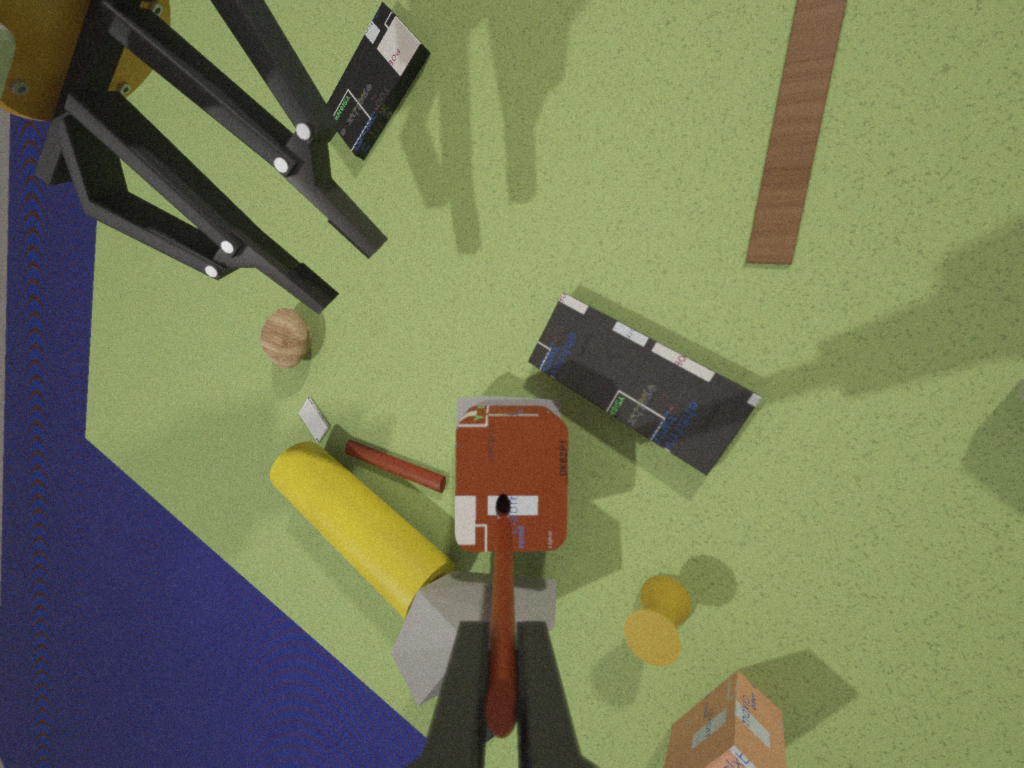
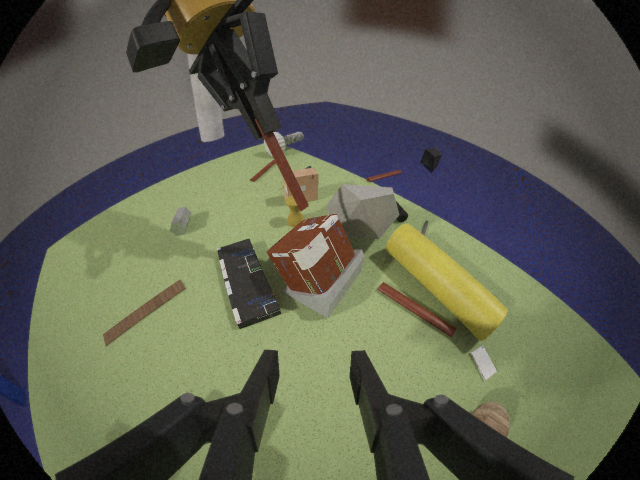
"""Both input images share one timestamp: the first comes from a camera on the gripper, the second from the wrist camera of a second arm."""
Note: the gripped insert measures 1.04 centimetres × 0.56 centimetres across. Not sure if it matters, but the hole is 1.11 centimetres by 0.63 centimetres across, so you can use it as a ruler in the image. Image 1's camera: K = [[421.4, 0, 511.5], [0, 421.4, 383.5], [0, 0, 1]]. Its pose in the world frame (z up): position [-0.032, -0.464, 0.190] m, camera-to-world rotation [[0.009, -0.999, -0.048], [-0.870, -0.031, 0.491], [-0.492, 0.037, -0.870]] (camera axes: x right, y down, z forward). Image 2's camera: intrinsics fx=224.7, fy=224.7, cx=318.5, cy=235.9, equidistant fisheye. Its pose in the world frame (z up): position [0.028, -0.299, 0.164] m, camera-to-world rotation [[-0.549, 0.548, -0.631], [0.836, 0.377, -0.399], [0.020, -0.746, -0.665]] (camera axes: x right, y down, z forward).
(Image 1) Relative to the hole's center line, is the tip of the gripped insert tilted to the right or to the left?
right
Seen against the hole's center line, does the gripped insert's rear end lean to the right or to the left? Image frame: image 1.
left
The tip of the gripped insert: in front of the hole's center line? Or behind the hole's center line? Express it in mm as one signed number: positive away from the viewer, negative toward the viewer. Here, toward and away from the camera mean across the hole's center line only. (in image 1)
+3
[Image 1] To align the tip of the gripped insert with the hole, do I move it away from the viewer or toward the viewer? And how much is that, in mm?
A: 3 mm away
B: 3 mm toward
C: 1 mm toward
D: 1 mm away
B
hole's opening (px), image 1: (503, 507)
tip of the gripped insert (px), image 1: (504, 529)
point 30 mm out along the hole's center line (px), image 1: (505, 538)
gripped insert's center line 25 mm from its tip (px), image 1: (503, 561)
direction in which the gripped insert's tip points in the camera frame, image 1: [-0.01, -0.04, 1.00]
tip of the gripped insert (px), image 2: (304, 207)
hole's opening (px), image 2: (311, 226)
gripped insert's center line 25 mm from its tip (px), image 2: (290, 180)
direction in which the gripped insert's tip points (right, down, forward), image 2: [0.41, 0.83, 0.38]
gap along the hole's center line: 16 mm
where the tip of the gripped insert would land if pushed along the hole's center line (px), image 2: (313, 224)
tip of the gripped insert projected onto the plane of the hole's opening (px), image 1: (503, 513)
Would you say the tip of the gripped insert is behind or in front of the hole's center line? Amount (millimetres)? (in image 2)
behind, 2 mm
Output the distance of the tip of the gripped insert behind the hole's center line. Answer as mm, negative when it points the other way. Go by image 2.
+2
